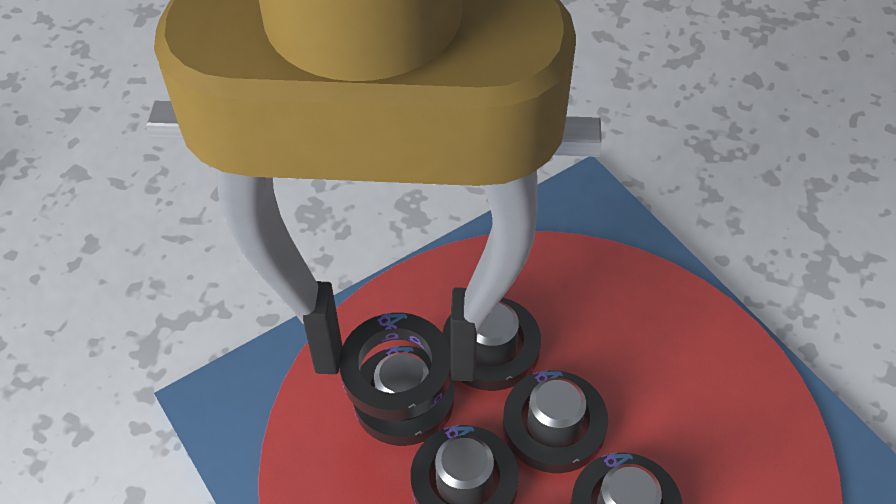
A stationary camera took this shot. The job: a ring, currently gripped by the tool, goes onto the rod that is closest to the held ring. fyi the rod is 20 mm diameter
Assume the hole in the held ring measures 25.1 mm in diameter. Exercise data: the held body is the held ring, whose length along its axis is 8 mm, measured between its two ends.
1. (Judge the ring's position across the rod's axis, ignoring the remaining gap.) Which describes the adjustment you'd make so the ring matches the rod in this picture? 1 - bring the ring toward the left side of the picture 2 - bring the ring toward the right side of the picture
2
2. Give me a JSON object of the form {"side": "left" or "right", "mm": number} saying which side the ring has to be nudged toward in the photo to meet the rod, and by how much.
{"side": "right", "mm": 2}
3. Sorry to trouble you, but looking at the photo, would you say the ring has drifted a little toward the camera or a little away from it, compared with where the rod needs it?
toward
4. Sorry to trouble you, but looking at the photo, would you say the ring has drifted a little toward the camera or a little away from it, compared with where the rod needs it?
toward
